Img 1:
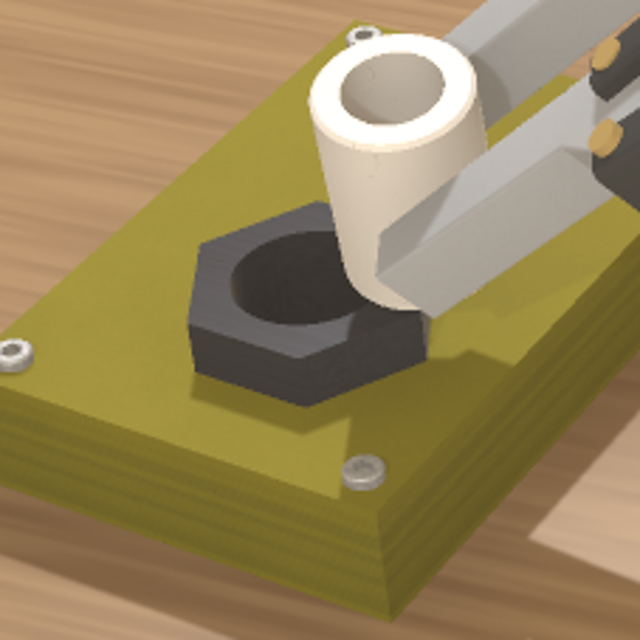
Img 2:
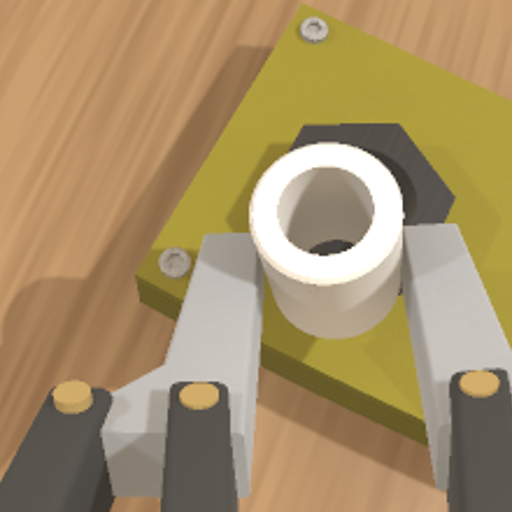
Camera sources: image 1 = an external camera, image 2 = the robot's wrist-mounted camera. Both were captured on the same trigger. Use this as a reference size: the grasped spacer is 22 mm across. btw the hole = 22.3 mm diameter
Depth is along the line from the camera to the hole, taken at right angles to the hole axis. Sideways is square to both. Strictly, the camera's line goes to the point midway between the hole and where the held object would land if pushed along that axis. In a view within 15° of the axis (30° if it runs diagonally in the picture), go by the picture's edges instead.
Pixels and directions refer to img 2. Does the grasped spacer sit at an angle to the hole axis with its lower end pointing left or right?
right
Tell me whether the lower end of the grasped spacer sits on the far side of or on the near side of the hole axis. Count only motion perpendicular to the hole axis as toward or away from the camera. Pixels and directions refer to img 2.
near side
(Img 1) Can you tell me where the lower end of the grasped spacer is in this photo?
[423, 251]
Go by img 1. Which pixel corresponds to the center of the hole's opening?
[308, 277]
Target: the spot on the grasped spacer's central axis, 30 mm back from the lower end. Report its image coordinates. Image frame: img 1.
[392, 91]
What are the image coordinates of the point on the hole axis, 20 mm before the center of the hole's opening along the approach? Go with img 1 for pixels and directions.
[291, 158]
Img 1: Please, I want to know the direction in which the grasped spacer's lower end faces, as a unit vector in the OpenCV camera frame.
[0.10, 0.66, 0.75]
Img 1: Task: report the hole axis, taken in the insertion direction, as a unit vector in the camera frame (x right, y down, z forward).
[0.07, 0.78, 0.62]
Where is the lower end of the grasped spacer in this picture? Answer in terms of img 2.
[336, 277]
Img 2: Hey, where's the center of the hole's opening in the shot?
[359, 201]
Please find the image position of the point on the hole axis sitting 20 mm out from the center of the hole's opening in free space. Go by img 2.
[377, 157]
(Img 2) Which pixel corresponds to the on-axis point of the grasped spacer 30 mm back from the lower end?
[325, 211]
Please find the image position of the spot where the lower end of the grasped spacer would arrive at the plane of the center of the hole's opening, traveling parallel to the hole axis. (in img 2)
[329, 290]
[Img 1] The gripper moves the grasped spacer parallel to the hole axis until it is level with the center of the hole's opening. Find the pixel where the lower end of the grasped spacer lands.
[429, 300]
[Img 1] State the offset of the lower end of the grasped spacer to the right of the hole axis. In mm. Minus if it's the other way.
+16.2
